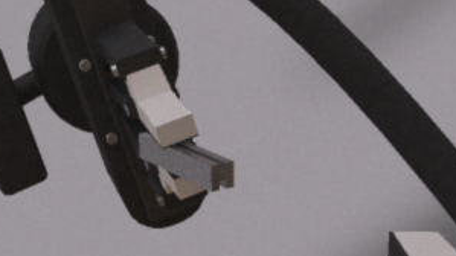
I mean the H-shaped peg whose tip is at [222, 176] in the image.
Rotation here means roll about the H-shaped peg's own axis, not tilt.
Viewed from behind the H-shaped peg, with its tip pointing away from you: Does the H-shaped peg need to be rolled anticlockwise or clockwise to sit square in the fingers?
Clockwise
